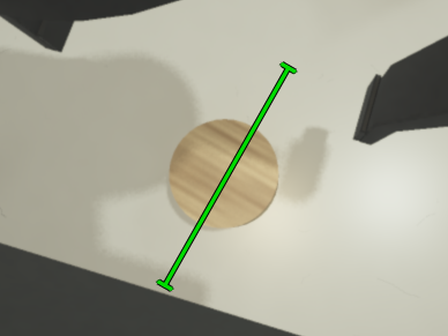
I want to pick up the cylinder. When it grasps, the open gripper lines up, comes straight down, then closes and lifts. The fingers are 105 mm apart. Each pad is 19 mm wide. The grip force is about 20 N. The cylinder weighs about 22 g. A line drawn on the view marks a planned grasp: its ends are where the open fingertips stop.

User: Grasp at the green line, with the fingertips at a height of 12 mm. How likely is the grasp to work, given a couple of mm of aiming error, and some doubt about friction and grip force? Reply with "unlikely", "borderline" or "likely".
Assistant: likely
